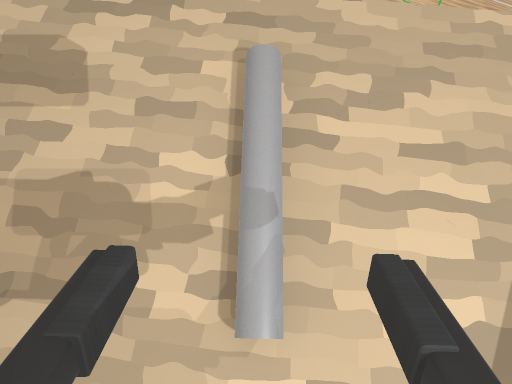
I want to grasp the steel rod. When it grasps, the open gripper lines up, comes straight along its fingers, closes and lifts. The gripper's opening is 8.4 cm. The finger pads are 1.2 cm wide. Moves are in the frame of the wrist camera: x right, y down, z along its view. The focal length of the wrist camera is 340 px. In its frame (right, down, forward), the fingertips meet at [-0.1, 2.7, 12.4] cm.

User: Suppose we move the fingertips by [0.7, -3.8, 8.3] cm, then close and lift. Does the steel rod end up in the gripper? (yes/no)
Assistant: no

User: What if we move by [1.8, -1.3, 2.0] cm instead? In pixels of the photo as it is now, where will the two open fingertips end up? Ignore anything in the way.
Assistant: [197, 222] and [395, 229]

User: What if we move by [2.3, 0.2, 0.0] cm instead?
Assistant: [202, 269] and [433, 277]

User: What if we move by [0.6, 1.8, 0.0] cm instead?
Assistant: [155, 313] and [386, 321]

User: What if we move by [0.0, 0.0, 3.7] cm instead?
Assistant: [165, 246] and [342, 252]
